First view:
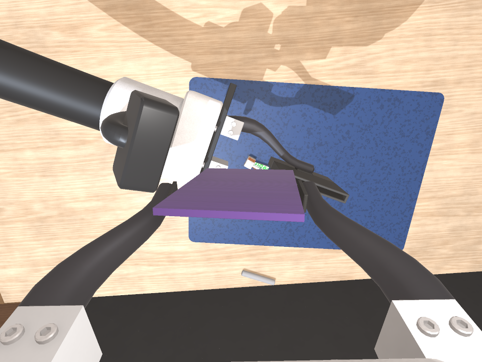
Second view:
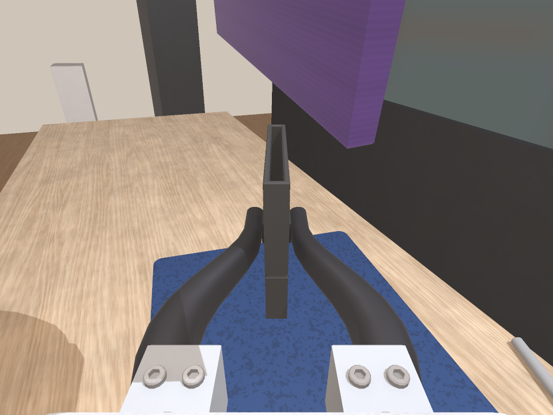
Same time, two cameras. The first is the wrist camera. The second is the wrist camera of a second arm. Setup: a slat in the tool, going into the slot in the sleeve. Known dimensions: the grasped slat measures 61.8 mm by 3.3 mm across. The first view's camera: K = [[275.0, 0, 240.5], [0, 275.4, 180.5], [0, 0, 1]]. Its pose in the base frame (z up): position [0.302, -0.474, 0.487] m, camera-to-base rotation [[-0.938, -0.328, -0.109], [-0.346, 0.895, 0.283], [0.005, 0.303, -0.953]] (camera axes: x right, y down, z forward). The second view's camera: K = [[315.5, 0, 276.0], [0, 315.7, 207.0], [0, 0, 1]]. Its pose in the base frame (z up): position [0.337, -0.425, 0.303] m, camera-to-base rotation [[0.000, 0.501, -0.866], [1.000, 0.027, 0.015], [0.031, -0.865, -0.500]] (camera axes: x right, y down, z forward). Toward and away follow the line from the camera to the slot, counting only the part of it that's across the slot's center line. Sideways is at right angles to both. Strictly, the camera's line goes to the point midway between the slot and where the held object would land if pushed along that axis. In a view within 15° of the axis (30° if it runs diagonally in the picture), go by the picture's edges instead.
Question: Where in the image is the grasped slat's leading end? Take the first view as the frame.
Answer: [249, 171]

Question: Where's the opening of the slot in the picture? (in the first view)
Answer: [313, 187]

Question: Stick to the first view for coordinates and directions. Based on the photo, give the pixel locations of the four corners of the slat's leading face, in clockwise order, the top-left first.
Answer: [207, 168], [293, 169], [292, 174], [207, 172]

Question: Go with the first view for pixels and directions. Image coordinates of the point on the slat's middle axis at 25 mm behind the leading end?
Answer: [245, 178]

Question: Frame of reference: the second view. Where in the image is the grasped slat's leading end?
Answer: [264, 67]

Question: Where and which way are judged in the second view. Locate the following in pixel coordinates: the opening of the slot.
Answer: [276, 146]

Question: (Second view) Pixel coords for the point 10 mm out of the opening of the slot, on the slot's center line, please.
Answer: [276, 121]

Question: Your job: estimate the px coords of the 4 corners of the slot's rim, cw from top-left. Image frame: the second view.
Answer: [271, 125], [281, 125], [283, 180], [269, 180]

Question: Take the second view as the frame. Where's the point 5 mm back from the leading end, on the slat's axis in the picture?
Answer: [263, 35]

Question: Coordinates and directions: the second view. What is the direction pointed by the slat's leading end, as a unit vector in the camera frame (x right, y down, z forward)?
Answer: [-0.01, 0.78, 0.63]

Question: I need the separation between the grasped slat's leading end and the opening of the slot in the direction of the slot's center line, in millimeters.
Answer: 36.0

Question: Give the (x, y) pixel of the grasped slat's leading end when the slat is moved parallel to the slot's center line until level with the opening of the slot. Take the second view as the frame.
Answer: [267, 236]

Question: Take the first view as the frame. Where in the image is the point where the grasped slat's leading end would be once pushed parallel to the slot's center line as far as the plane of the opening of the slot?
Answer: [247, 160]

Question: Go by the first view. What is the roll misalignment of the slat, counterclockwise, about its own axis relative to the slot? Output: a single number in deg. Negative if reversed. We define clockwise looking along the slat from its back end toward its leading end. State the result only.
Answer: 21

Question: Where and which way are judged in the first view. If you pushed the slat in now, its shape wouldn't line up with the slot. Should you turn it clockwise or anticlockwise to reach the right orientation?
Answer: Turn it clockwise.

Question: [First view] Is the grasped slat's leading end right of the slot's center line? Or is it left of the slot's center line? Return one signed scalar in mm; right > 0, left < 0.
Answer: -36.0

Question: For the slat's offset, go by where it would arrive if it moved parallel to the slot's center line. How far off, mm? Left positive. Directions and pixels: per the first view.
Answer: 36.0 mm

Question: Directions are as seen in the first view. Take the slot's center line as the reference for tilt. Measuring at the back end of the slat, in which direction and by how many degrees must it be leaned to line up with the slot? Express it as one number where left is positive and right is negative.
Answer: -6°

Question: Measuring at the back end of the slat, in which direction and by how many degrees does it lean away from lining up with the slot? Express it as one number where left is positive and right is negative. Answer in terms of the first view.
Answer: +6°

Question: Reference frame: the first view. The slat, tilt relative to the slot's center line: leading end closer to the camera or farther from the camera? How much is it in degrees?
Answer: 7° farther

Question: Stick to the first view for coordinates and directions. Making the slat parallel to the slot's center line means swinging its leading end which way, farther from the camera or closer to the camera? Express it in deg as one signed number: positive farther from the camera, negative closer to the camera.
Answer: -7

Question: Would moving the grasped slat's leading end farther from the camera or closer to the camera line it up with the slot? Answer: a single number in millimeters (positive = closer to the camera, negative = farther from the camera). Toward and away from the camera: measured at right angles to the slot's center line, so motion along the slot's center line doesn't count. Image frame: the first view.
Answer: -50.6
